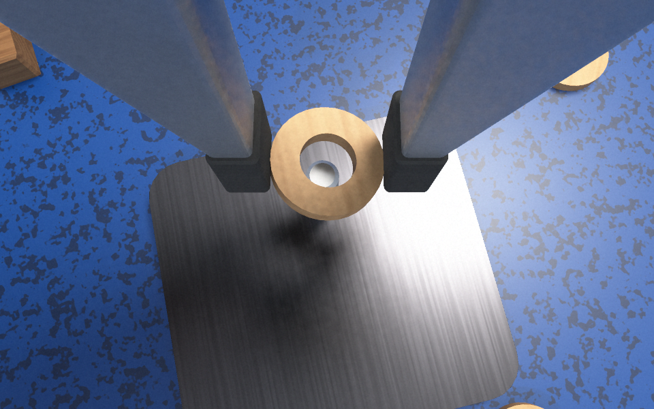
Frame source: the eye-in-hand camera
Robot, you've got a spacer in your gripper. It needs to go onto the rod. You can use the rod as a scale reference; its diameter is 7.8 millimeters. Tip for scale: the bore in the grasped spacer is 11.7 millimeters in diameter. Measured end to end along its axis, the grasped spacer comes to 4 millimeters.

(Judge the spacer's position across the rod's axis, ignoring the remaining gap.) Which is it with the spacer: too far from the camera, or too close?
Too close to the camera, 1.1 mm.
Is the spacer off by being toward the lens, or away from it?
Toward the lens, 1.1 mm.
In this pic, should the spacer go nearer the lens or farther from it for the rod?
Farther
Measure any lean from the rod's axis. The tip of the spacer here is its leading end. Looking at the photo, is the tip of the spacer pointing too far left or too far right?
It's pointing too far left.
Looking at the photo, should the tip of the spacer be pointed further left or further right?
It should be pointed further right.
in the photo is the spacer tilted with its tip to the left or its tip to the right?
left
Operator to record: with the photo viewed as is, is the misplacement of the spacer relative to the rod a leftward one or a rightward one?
Rightward
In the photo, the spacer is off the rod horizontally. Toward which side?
The right side
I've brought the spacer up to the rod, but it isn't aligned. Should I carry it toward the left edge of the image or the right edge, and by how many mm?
The left edge, 0.7 mm
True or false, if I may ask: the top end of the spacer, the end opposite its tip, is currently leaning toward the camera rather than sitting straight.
False
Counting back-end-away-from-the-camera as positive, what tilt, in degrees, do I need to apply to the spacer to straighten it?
-3 degrees
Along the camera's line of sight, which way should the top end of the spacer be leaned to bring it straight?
Toward the camera
